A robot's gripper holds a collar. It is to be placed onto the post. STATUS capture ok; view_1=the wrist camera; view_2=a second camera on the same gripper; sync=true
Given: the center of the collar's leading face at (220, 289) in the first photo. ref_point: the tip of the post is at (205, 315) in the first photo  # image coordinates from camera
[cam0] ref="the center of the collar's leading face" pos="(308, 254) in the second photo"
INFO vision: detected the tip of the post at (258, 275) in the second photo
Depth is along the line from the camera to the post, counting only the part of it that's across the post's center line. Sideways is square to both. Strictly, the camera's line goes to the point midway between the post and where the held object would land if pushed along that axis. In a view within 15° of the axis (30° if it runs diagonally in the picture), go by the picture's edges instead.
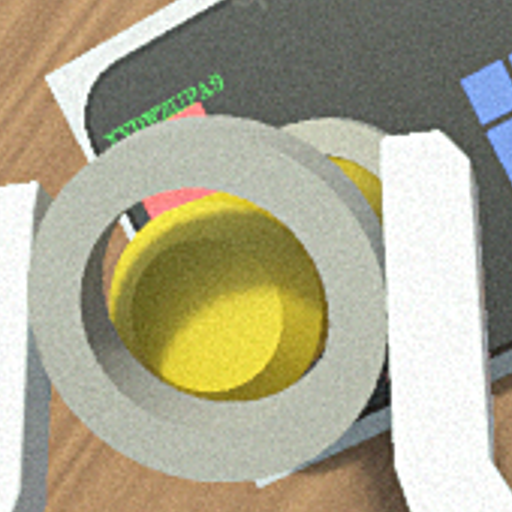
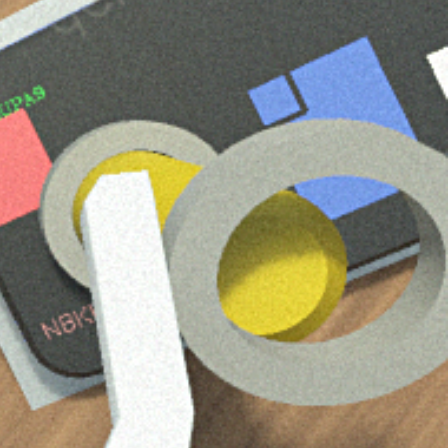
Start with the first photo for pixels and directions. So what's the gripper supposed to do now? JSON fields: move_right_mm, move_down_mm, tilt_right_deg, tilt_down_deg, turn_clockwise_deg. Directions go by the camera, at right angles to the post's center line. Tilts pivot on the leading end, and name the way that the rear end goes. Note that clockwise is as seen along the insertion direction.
{"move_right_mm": -1.8, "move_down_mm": 2.3, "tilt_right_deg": 0, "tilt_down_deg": -10, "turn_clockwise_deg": 0}
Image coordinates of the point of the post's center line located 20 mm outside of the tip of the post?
(98, 389)
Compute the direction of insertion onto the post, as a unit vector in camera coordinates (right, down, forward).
[0.24, -0.16, 0.96]
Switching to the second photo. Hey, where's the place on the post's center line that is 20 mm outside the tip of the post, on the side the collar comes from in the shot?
(368, 333)
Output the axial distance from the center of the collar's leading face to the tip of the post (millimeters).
4
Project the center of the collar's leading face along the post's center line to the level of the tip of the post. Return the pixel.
(288, 246)
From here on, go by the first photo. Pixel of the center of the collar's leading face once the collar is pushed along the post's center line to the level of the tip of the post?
(236, 278)
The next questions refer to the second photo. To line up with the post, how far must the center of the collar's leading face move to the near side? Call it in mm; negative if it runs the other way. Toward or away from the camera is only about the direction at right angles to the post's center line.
1
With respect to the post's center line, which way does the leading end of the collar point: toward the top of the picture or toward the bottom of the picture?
up
